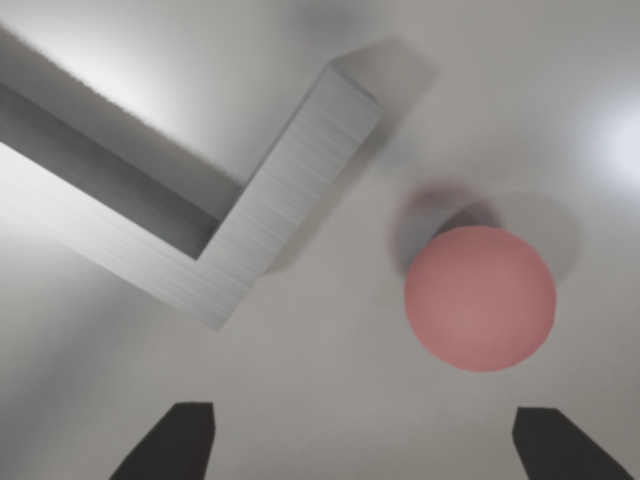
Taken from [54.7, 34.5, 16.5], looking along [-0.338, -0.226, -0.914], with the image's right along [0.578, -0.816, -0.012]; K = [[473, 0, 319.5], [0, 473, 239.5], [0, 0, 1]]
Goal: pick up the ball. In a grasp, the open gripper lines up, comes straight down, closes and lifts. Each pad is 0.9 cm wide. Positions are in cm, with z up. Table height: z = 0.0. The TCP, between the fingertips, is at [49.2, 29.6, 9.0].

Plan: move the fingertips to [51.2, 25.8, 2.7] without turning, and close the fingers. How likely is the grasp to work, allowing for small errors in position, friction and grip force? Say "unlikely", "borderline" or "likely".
likely

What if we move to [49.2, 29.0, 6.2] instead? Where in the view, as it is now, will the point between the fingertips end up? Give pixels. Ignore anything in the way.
[372, 346]

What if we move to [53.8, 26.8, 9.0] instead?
[628, 334]

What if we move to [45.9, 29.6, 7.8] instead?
[281, 460]
